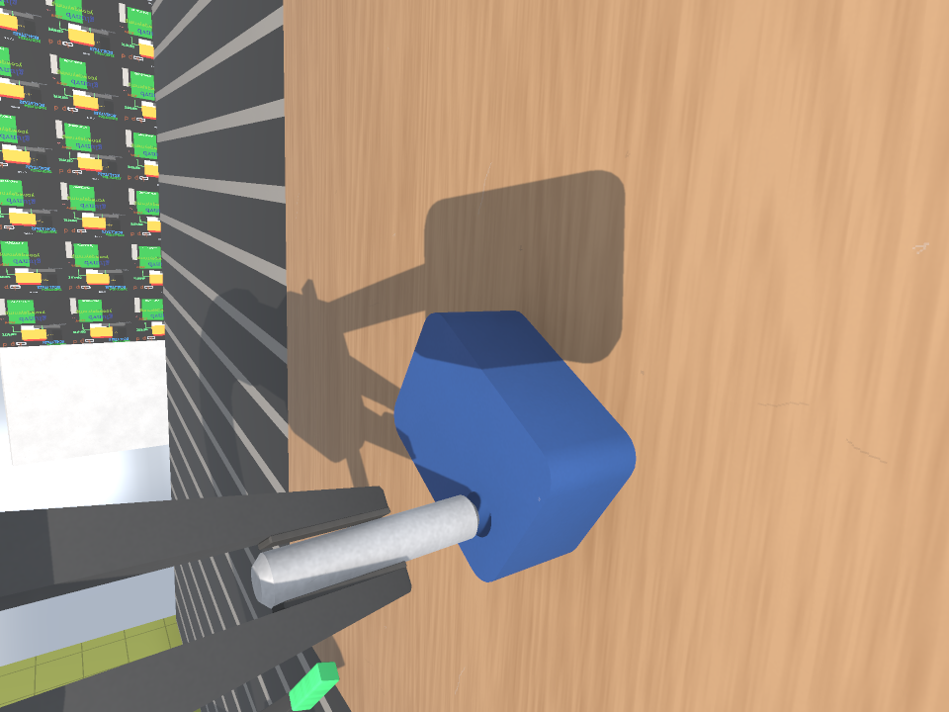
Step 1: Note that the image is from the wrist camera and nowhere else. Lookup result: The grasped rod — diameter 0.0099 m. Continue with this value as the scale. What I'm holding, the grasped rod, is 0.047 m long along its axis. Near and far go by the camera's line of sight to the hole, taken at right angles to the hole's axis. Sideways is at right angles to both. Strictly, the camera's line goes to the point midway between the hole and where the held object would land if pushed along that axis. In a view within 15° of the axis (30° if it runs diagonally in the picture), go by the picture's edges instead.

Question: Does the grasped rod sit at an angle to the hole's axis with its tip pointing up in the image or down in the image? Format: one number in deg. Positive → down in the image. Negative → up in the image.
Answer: -2
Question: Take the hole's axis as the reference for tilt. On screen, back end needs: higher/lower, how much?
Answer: Higher, 2°
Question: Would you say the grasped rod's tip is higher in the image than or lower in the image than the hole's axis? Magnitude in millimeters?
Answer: higher, 0.3 mm
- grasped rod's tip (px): (470,514)
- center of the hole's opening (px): (477,514)
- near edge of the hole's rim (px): (489,510)
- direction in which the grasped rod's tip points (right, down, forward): [0.80, -0.09, 0.59]
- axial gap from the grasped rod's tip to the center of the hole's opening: 2.3 mm
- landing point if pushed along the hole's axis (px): (478,512)
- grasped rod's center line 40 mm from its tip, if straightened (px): (295,563)
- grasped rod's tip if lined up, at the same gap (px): (469,516)
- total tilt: 2°
